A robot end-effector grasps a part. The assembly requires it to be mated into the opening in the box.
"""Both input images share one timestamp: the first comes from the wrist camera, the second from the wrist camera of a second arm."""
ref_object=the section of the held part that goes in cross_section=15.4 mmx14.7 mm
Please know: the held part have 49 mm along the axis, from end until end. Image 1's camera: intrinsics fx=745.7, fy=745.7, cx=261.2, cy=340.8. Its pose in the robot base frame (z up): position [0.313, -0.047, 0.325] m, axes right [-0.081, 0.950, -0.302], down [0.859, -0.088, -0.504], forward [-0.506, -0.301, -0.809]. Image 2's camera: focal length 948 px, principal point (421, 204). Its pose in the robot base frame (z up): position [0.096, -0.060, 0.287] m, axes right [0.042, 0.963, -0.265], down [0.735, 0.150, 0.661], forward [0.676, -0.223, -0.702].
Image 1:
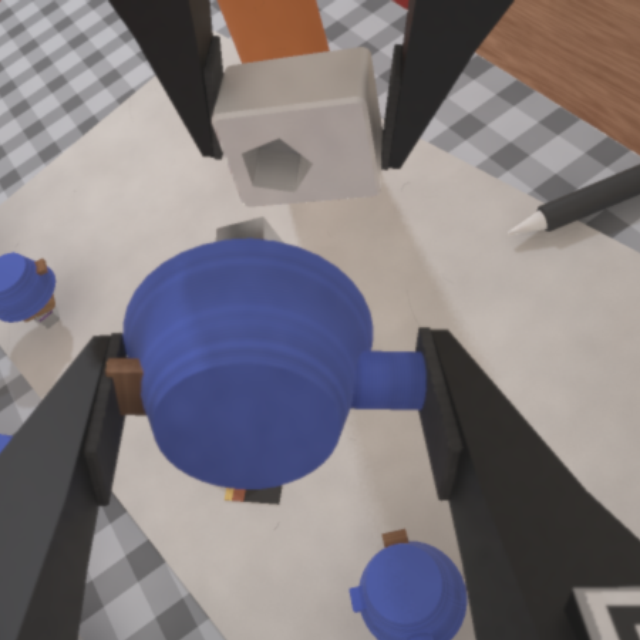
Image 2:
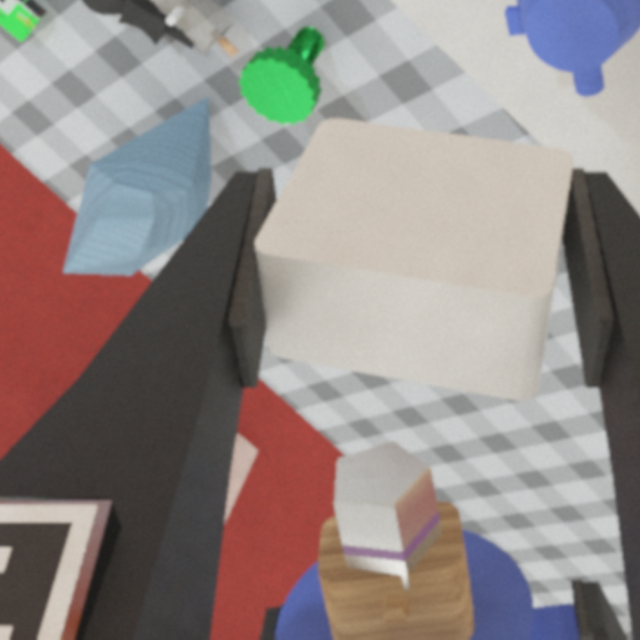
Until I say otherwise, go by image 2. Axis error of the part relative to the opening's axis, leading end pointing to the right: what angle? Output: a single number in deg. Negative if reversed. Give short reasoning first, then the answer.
Leading end at (377, 472)
30 mm back along its center line: (405, 619)
If it were straight, that would be at (380, 579)
The difference has a component of 23.1 px to the right
At about 6.0 px/mm, that's 23.1 / 6.0 = 3.8 mm
Its back end leans asin(3.8 / 30) = 7° that way, so its leading end points to the left
So: -7
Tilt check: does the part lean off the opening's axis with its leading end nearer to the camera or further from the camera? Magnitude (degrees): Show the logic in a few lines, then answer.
Leading end at (377, 472)
30 mm back along its center line: (405, 619)
If it were straight, that would be at (380, 579)
The difference has a component of 45.8 px nearer to the camera
At about 5.7 px/mm, that's 45.8 / 5.7 = 8.0 mm
Its back end leans asin(8.0 / 30) = 15° that way, so its leading end points further from the camera
So: 15° further
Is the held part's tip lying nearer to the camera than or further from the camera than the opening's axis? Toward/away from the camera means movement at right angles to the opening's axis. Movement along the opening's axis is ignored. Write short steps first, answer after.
Image 2: leading end at (377, 472), opening at (384, 288)
Image 1: leading end at (249, 248), opening at (276, 167)
Let g be the gap along the axis, d the offset away from image 2's camera, and s the offset to the right in image 2
s ≈ -1.6 mm
In image 2 it looks 27.6 mm out along the axis: 0.72 g - 0.69 d - 0.01 s = 27.6
In image 1 it looks 16.3 mm out along the axis: 0.68 g + 0.73 d - 0.07 s = 16.3
Solving: g = 31.5 mm, d = -7.1 mm
So: nearer
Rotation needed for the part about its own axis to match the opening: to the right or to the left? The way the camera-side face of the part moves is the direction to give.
left
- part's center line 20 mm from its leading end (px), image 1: (248, 310)
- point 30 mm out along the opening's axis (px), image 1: (258, 267)
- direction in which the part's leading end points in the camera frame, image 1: [0.00, -0.65, 0.76]
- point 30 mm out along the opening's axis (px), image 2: (386, 428)
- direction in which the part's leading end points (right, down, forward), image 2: [-0.13, -0.91, -0.39]
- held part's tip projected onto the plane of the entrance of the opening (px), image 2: (373, 326)
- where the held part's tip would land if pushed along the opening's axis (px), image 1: (270, 142)
